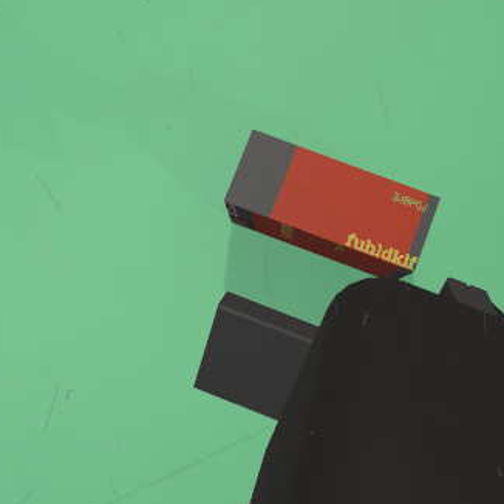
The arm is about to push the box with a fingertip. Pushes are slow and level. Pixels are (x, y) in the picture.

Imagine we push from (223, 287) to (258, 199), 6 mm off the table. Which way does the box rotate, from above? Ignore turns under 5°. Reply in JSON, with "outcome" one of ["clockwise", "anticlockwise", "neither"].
{"outcome": "clockwise"}

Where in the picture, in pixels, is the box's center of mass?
(327, 211)
